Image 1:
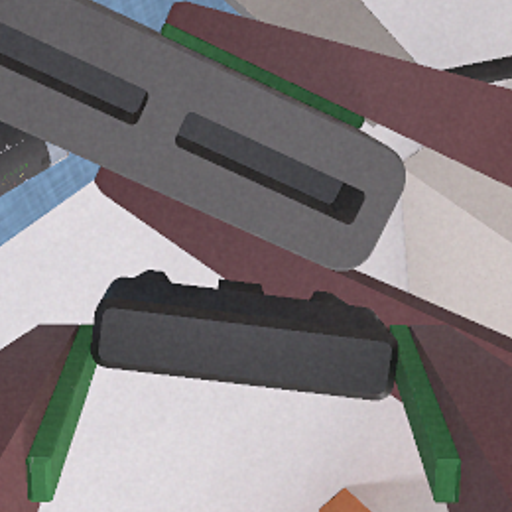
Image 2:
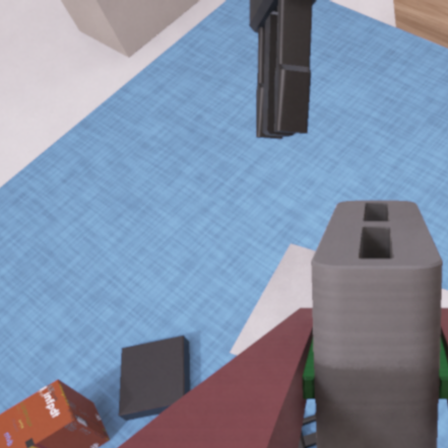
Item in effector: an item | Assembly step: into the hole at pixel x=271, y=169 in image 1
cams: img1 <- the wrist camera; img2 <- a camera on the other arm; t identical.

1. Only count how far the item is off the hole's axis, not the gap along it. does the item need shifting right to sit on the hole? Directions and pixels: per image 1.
yes

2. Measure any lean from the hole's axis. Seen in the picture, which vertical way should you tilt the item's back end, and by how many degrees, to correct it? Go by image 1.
Down, 5°

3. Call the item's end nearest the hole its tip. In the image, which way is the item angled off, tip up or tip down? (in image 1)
Tip down

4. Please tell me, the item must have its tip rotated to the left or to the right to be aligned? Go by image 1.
To the left.

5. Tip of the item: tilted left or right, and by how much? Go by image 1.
Right by 3°

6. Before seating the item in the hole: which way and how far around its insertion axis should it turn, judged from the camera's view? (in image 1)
clockwise 18°

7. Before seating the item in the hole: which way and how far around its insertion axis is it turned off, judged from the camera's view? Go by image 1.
counterclockwise 18°

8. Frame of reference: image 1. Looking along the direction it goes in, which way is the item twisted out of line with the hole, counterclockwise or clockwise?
It's twisted 18° counterclockwise out of line.

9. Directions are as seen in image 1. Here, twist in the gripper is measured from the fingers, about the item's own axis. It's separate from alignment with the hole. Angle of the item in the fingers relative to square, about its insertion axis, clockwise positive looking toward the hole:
+7°

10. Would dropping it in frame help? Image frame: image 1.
No

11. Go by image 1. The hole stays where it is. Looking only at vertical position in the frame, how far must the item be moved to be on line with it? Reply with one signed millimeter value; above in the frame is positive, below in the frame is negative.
+15.8 mm

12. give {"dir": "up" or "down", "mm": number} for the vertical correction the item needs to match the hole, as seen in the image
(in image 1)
{"dir": "up", "mm": 15.8}
